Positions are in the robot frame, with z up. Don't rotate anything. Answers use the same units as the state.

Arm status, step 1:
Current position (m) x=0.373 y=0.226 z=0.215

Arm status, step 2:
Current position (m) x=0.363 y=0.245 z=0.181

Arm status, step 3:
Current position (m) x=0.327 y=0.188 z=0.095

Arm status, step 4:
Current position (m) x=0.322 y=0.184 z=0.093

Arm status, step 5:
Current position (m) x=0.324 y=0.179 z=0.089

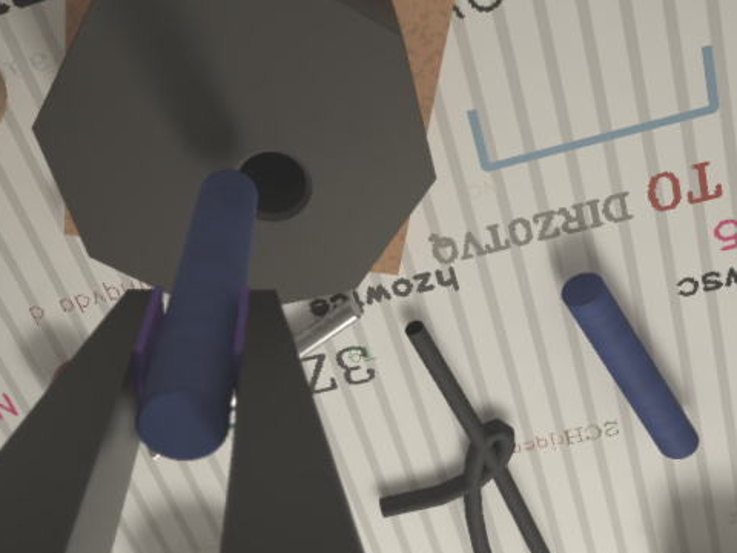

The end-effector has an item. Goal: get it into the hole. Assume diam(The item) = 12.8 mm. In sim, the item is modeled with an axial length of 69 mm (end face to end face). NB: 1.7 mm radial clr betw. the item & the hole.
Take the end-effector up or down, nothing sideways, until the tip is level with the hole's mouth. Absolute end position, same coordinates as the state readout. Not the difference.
x=0.324 y=0.179 z=0.082
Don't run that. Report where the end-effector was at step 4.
x=0.322 y=0.184 z=0.093
